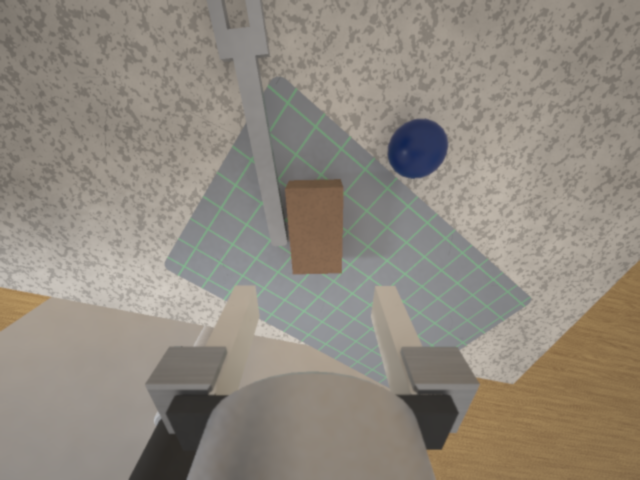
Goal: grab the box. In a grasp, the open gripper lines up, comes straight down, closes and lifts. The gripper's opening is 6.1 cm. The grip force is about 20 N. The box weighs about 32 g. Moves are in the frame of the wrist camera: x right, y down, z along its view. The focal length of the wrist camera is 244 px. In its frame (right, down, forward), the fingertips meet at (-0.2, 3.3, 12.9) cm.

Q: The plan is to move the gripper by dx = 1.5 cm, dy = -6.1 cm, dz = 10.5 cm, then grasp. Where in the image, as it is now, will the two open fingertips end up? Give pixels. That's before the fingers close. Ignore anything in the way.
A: (301, 210) and (364, 210)

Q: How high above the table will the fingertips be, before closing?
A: 0.8 cm

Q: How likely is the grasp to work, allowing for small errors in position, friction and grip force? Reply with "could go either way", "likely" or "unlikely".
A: unlikely

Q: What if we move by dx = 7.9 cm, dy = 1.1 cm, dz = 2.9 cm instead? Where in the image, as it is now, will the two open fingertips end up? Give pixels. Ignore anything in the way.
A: (390, 306) and (484, 306)
